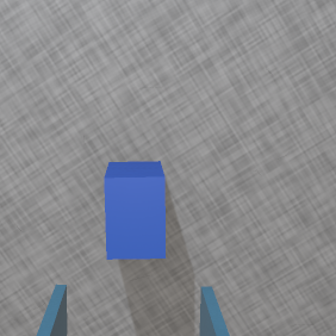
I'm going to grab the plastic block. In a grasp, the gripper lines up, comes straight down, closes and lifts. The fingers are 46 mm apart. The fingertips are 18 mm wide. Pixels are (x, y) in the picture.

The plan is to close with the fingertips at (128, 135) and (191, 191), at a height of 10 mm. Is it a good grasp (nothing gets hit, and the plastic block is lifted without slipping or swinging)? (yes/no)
no
